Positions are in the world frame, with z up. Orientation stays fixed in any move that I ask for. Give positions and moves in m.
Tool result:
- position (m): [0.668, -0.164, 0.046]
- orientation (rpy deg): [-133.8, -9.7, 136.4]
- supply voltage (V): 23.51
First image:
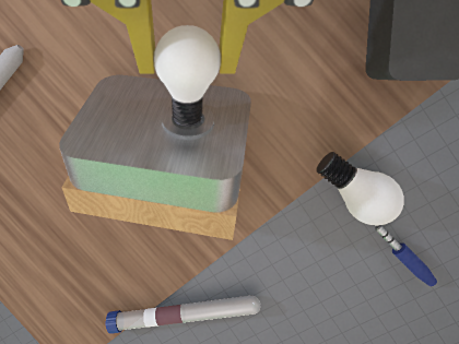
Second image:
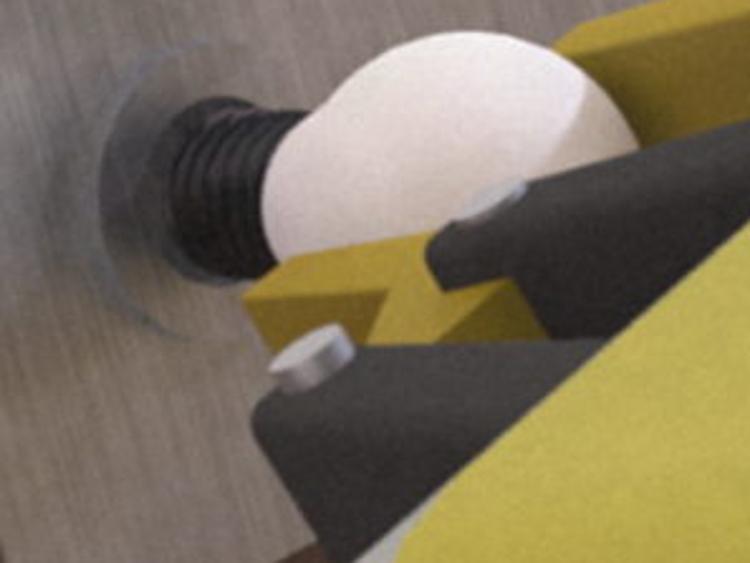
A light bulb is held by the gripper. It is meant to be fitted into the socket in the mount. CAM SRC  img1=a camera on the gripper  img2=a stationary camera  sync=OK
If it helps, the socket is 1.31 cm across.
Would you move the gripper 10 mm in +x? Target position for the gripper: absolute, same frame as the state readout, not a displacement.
[0.678, -0.164, 0.046]
